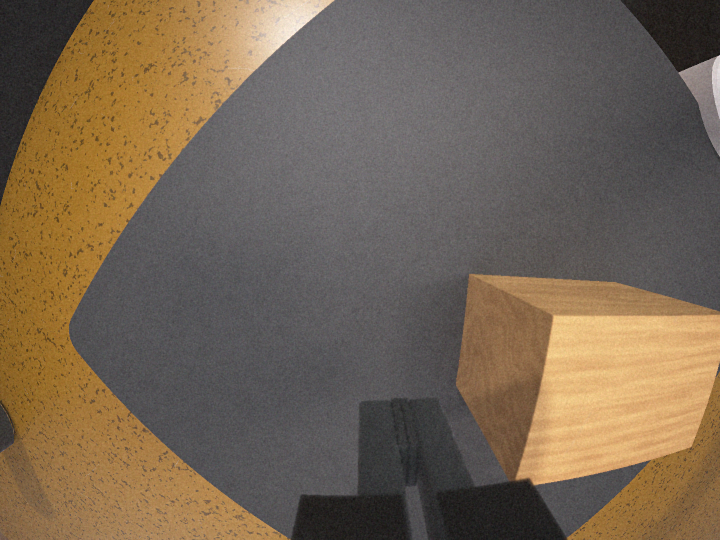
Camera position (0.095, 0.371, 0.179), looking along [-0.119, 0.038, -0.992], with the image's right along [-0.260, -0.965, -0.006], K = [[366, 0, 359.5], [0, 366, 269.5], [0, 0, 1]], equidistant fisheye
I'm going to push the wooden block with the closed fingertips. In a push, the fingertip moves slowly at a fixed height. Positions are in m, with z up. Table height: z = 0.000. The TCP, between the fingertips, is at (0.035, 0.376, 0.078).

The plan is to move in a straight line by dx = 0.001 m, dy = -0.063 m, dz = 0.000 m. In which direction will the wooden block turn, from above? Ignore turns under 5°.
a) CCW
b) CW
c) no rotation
b

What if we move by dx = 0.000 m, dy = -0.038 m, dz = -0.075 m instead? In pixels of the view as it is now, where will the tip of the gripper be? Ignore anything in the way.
(457, 321)

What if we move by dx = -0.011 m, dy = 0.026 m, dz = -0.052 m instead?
(339, 393)
